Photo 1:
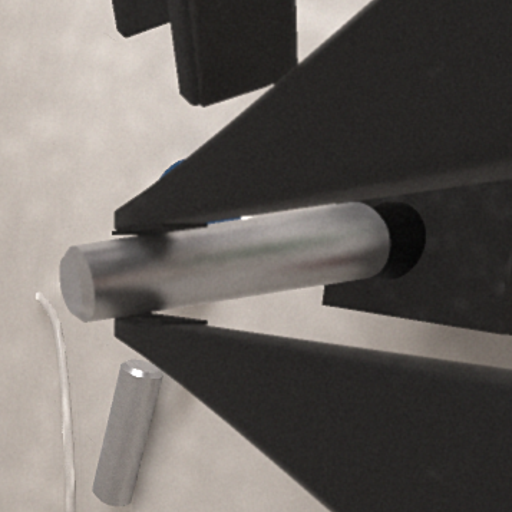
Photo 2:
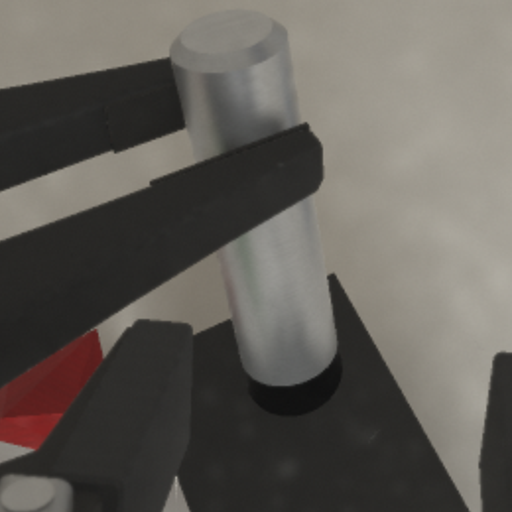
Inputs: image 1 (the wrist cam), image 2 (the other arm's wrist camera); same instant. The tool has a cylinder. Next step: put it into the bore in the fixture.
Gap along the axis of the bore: 6 mm
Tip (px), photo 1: [365, 239]
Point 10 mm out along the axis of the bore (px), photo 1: [347, 237]
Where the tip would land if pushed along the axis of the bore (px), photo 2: [294, 371]
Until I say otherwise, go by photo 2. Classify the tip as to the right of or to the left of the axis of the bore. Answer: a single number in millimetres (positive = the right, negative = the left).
0
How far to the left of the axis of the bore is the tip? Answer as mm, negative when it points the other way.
0
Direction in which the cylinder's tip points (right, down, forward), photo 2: [0.07, 0.84, 0.54]
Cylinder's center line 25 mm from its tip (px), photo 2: [270, 253]
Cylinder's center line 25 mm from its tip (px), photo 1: [257, 255]
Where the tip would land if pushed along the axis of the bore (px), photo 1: [387, 240]
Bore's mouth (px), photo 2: [294, 371]
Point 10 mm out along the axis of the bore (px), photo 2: [287, 343]
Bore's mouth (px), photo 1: [387, 241]
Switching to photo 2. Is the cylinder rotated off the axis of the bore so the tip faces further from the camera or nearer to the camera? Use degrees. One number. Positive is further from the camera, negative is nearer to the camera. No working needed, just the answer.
-13.8
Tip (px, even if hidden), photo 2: [290, 356]
